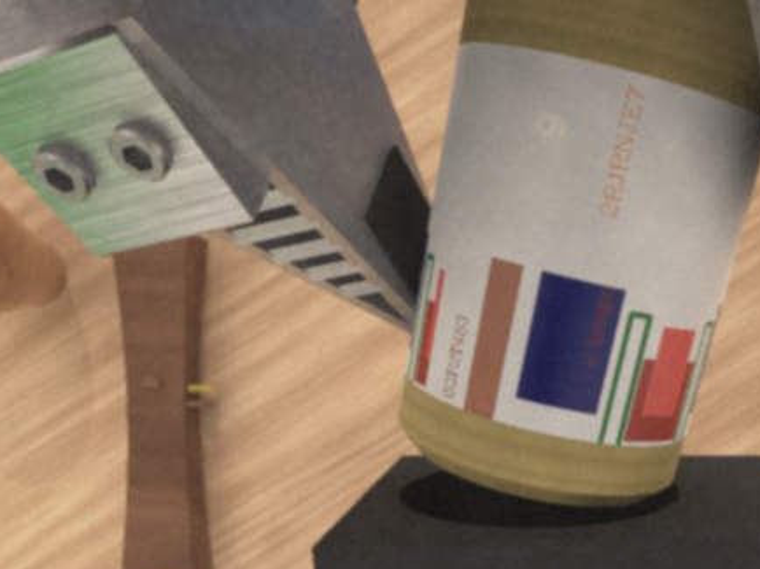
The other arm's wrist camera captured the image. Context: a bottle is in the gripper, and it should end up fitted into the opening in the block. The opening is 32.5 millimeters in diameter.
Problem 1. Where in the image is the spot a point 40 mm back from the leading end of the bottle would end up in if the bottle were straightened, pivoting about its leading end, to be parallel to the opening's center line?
[528, 71]
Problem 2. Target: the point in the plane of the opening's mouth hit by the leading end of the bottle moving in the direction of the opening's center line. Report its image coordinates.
[535, 492]
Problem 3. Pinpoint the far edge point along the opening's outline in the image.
[539, 459]
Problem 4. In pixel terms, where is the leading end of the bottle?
[534, 459]
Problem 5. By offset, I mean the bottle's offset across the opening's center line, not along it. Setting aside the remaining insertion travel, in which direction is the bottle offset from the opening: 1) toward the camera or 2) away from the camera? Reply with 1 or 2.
1
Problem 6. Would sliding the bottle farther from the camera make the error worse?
No
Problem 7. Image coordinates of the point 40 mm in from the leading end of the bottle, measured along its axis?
[618, 78]
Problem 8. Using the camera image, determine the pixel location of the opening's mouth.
[540, 488]
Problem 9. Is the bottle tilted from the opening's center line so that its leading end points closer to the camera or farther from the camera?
Farther
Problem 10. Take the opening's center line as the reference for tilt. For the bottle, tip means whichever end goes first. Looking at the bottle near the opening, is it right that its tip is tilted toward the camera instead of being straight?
No
